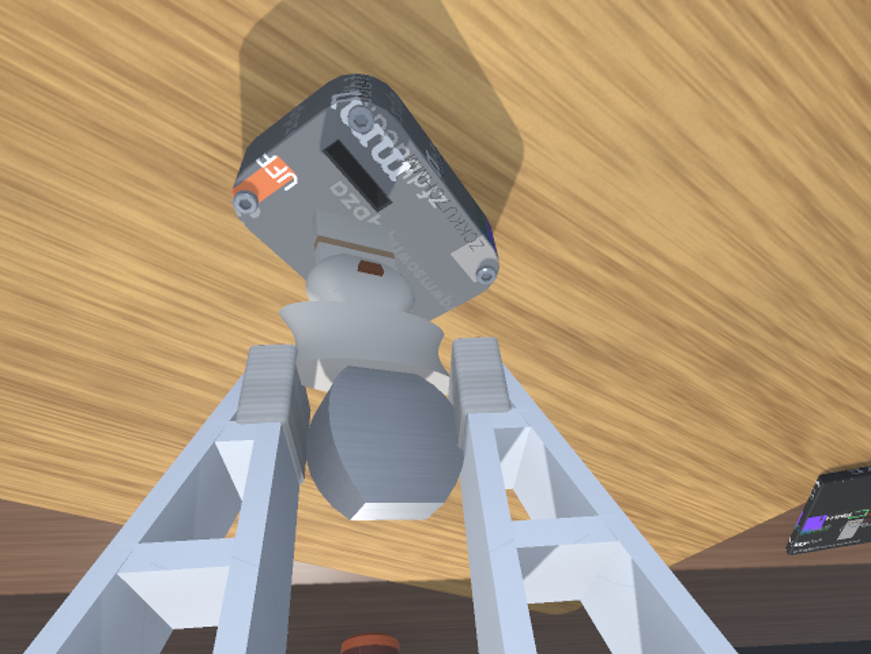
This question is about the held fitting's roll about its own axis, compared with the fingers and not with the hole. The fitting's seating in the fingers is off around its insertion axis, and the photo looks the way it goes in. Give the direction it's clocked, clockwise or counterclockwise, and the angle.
clockwise, 25.4°

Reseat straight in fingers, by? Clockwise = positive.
-25.4°

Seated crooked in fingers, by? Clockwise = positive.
+25.4°

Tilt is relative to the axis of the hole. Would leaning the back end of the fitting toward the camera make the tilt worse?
No

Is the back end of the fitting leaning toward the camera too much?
No

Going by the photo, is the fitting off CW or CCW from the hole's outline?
It's off 29.4° CCW.

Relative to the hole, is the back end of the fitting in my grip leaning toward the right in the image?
Yes

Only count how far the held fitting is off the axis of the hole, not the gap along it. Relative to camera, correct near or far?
Near

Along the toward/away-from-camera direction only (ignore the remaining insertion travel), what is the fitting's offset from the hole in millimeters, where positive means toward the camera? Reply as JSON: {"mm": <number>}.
{"mm": -7.9}

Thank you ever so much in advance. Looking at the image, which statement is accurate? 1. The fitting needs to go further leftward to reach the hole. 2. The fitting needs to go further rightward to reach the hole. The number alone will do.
2
